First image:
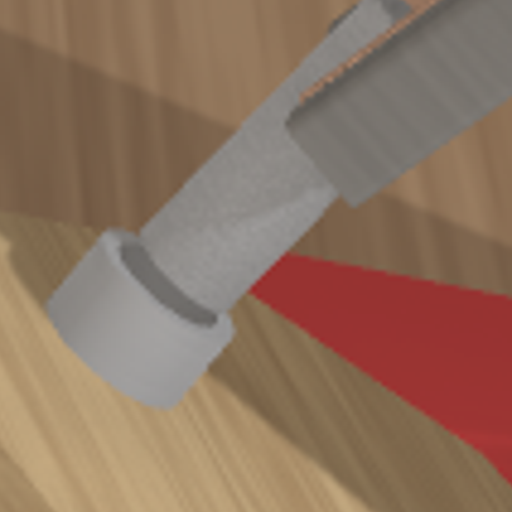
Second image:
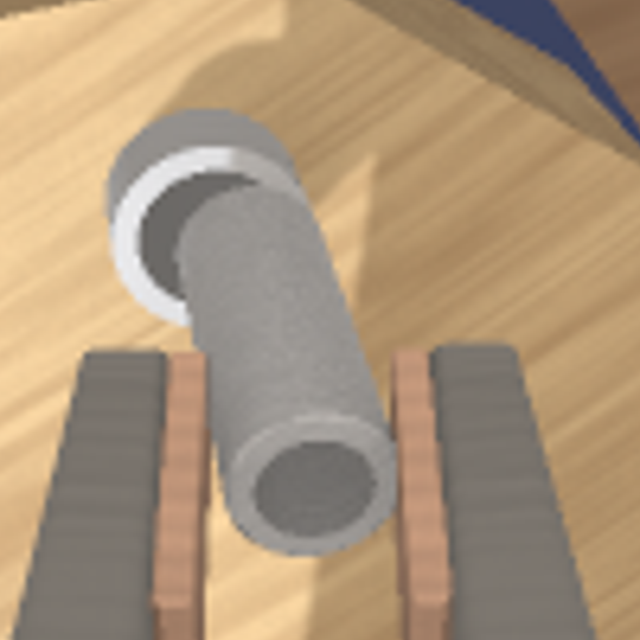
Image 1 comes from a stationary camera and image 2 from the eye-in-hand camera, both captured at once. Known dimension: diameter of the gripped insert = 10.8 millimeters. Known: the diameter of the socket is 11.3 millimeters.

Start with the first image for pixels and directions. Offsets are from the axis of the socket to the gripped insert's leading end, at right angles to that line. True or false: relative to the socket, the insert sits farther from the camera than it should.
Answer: True
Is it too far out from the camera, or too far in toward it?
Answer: Too far out from the camera, 2.6 mm.
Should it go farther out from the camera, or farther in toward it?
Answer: Farther in toward the camera, 2.6 mm.
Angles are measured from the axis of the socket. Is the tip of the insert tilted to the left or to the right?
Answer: The tip is tilted to the left.
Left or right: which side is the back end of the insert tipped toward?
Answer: Right
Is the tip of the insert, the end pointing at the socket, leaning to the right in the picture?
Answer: No
